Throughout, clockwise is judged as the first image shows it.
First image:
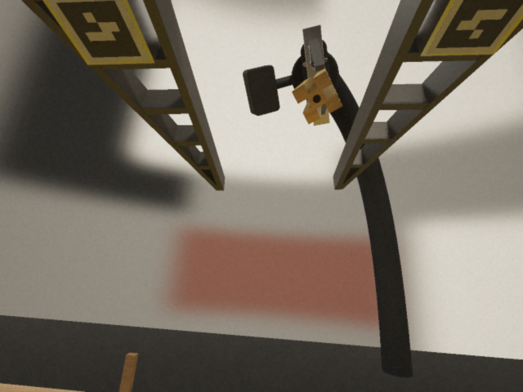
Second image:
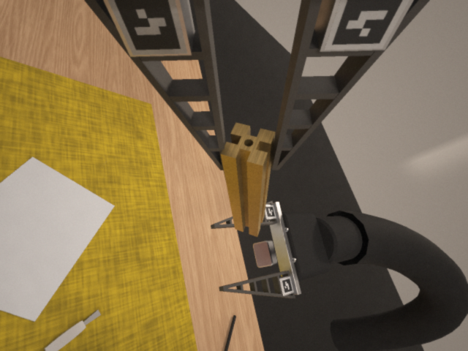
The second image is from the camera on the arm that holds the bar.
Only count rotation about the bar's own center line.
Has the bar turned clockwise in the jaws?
no
